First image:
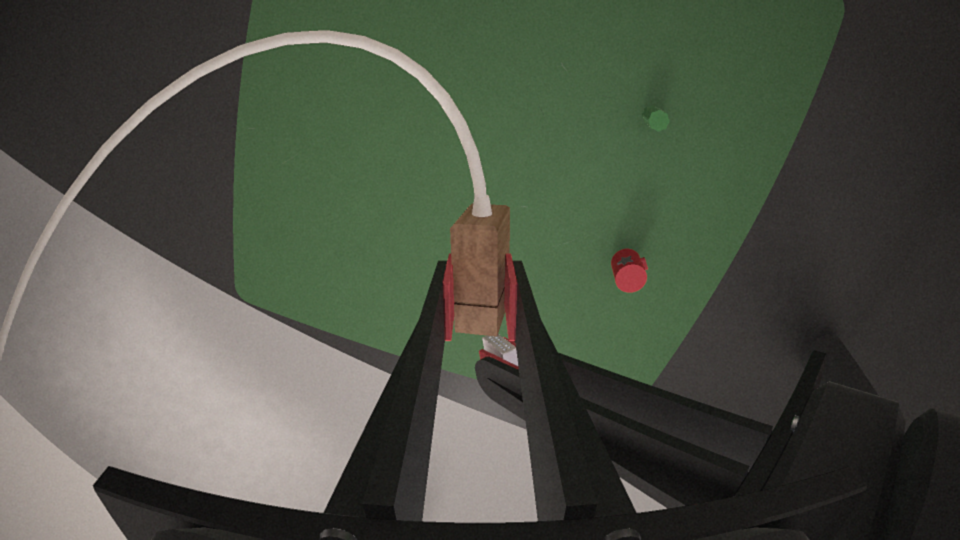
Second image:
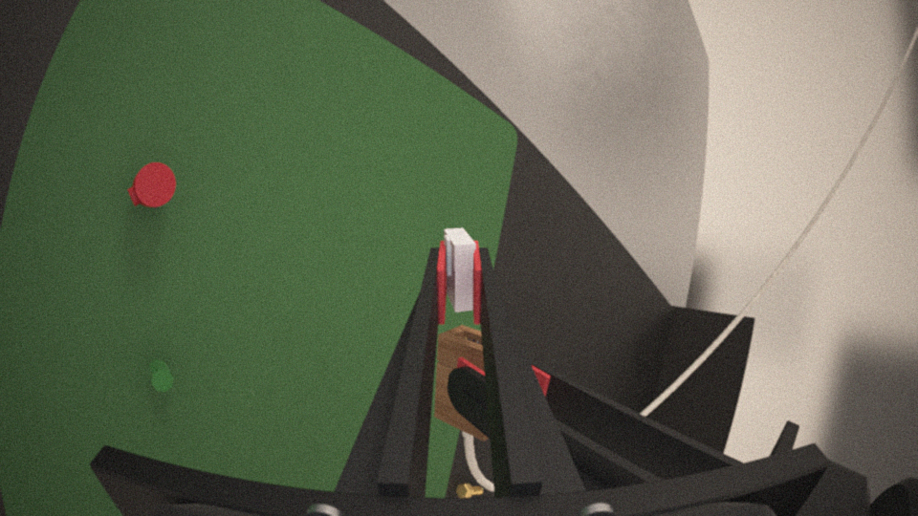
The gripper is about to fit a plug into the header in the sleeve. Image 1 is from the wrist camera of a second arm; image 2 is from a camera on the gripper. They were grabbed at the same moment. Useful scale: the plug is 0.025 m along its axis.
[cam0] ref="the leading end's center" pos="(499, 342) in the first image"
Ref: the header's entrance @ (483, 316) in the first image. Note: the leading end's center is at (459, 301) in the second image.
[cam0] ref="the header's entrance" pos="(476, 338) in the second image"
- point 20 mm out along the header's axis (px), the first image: (484, 360)
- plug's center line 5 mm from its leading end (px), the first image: (501, 353)
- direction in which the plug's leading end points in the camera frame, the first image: [-0.16, -0.92, -0.35]
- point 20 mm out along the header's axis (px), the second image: (480, 287)
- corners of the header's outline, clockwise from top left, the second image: (453, 334), (463, 330), (500, 342), (490, 348)
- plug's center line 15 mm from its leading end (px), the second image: (459, 262)
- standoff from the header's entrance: 14.6 mm
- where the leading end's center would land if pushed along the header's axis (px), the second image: (456, 338)
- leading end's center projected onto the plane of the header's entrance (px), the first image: (499, 309)
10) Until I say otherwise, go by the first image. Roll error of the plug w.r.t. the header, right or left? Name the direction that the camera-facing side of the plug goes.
right
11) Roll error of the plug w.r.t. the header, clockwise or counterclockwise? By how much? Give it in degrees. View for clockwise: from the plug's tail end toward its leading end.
39 degrees clockwise
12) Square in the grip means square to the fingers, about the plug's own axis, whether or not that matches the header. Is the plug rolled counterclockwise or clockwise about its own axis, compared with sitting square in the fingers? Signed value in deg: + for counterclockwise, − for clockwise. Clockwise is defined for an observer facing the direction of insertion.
12
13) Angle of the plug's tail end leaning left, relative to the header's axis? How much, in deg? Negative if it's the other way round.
-8
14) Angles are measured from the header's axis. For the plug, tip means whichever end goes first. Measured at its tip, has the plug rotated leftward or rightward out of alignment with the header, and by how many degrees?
Leftward, 8°
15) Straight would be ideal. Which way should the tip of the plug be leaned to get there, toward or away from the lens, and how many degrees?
Toward the lens, 4°
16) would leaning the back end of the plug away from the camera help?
yes
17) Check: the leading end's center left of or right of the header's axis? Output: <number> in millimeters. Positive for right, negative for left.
5.9
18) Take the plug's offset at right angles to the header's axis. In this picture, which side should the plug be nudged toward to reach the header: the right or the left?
It should be nudged toward the left.
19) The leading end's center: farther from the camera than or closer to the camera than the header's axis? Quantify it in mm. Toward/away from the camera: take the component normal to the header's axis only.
4.7 mm farther
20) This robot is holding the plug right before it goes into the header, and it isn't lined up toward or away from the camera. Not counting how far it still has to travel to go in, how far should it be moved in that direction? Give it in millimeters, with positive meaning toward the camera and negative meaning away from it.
+4.7 mm
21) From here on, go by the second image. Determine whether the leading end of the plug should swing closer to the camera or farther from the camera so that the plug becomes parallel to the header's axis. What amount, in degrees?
8 degrees closer
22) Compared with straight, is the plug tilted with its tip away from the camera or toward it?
It's tilted with its tip away from the camera.
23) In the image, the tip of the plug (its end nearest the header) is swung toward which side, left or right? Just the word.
right
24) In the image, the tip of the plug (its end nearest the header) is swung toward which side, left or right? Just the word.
right
